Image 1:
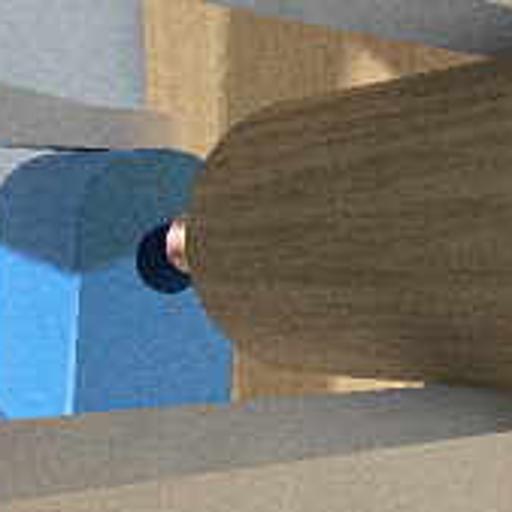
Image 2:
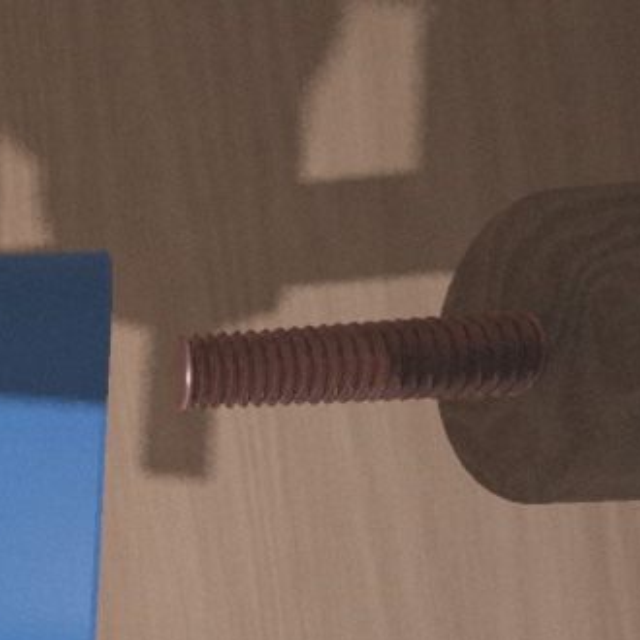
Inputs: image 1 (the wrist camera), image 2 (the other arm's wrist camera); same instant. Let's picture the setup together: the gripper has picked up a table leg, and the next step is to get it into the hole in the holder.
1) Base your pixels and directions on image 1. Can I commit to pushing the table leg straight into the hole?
No. Swing the table leg's tail end 4.5° down in the image, pivoting on its tip. Move the table leg 1.7 mm down in the image. Then push it straight in.
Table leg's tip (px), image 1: (195, 243)
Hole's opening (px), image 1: (171, 258)
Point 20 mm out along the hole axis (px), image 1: (266, 273)
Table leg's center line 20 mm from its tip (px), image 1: (304, 236)
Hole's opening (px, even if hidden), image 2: (102, 394)
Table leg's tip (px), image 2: (178, 373)
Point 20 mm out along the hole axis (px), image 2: (392, 399)
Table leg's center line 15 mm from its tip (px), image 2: (400, 359)
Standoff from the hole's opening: 5.5 mm
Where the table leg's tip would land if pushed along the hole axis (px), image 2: (103, 372)
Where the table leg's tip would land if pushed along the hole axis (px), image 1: (172, 240)
